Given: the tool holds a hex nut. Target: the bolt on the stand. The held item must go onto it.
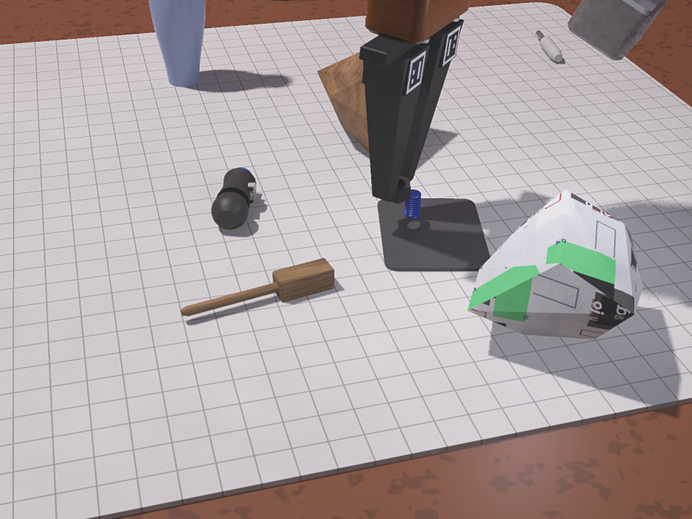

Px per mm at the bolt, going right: 2.0
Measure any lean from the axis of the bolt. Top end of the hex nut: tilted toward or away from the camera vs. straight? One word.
toward
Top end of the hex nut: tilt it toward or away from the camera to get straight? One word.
away
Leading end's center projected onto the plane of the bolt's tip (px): [396, 200]
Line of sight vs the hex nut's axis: 52°
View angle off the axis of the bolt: 59°
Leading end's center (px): [397, 194]
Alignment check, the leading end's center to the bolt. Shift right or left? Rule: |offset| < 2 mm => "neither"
Right
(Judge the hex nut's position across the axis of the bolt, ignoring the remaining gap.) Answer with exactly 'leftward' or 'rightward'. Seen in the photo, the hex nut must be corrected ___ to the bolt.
rightward
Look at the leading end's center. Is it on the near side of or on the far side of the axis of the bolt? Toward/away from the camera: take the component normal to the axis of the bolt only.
Near side
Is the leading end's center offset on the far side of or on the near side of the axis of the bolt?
Near side
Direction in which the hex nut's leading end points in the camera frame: [0.06, 0.74, 0.67]
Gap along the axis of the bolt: 3.2 mm
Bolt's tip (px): [413, 193]
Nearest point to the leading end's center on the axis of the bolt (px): [413, 187]
